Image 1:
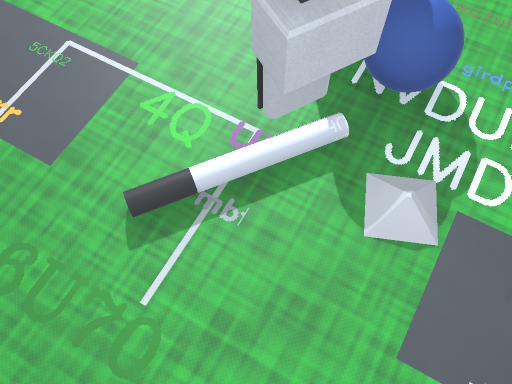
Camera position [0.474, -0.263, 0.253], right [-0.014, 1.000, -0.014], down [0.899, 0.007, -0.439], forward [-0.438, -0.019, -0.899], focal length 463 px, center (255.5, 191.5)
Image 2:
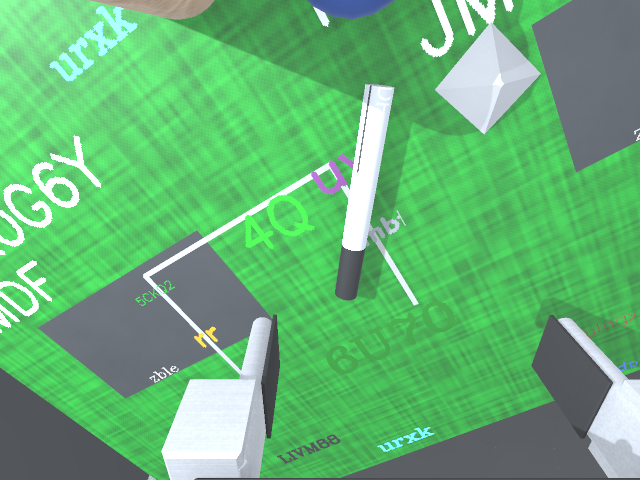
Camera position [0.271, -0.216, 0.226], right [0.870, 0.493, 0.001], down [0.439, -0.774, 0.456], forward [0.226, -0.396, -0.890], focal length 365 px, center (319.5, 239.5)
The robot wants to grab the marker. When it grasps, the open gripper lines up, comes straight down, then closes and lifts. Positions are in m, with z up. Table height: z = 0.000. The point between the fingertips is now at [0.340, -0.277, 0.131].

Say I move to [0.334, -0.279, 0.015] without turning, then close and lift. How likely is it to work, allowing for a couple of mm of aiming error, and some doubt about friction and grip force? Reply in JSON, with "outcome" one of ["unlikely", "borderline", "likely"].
{"outcome": "unlikely"}

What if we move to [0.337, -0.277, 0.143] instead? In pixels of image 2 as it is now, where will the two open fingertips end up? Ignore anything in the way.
[265, 363] and [553, 363]

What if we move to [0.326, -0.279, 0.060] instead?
[266, 234] and [441, 234]

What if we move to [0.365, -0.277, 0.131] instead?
[341, 367] and [591, 367]

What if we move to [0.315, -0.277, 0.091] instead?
[235, 252] and [445, 252]

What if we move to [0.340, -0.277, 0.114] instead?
[283, 309] and [515, 309]

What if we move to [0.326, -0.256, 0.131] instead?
[269, 278] and [556, 279]

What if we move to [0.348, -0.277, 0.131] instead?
[299, 348] and [557, 348]

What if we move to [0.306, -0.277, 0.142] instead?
[170, 323] and [474, 323]
